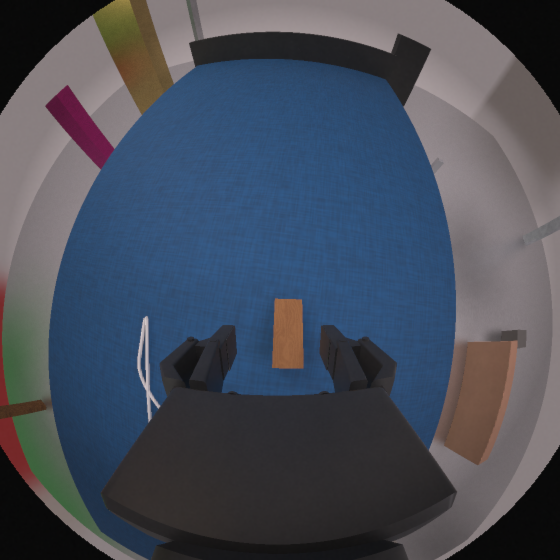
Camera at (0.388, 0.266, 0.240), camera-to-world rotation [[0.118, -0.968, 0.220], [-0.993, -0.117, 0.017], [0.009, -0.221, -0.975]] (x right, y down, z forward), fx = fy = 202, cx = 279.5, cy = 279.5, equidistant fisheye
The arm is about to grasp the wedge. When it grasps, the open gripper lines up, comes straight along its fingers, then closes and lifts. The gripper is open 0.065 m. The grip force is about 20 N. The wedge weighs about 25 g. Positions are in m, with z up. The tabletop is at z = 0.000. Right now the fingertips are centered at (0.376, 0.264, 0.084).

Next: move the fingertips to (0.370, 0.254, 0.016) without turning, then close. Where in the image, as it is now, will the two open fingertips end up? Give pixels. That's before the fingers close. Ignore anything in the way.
(257, 341) and (316, 341)

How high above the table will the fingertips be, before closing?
0.016 m

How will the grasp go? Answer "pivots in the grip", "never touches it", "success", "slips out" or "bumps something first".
success

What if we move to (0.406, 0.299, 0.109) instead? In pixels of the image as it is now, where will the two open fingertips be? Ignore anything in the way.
(187, 289) and (280, 290)

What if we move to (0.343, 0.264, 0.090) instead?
(230, 381) and (316, 382)

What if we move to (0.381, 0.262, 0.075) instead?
(241, 332) and (321, 332)

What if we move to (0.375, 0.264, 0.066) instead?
(240, 339) and (315, 338)
